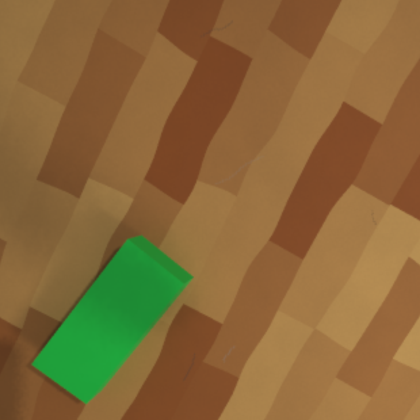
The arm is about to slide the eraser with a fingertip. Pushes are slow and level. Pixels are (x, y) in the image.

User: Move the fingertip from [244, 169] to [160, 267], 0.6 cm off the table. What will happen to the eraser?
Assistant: It slides along with almost no turn.
